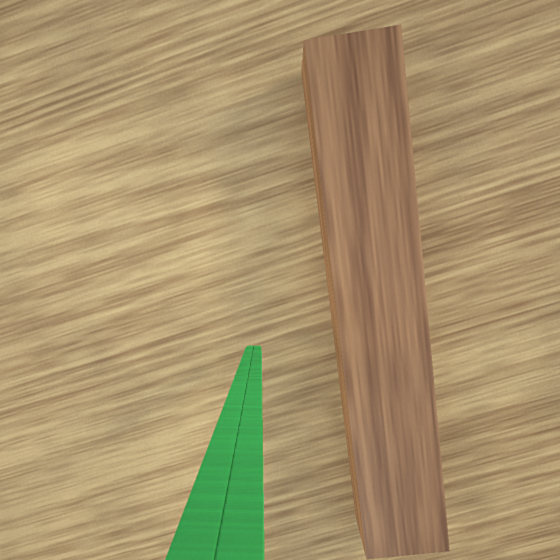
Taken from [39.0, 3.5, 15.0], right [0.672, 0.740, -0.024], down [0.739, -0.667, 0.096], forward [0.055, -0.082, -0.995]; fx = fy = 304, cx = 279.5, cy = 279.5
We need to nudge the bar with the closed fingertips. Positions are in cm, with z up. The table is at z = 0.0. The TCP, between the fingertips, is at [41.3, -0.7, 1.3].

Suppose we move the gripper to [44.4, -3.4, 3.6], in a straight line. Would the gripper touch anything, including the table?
No.

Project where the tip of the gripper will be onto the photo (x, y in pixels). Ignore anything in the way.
[248, 466]

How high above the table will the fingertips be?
3.6 cm
